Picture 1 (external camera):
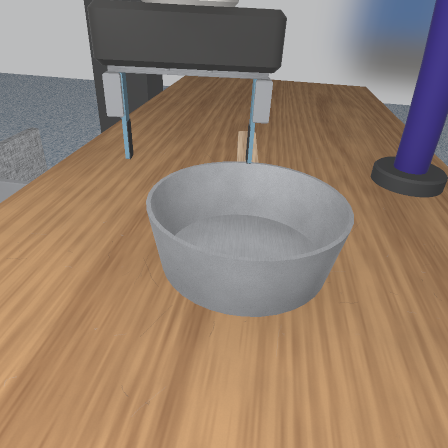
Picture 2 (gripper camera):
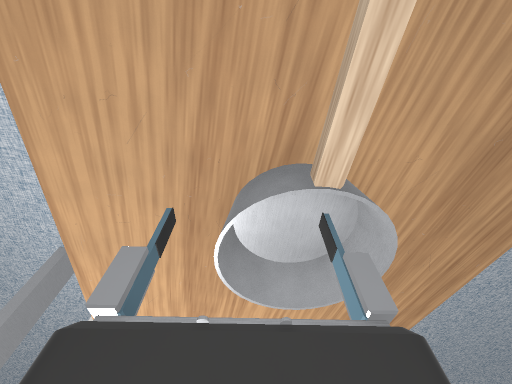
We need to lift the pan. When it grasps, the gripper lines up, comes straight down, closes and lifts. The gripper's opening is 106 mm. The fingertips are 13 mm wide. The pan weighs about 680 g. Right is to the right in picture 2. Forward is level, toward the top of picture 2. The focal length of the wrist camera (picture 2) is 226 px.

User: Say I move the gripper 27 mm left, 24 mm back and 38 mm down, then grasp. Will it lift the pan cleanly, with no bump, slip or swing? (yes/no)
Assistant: no
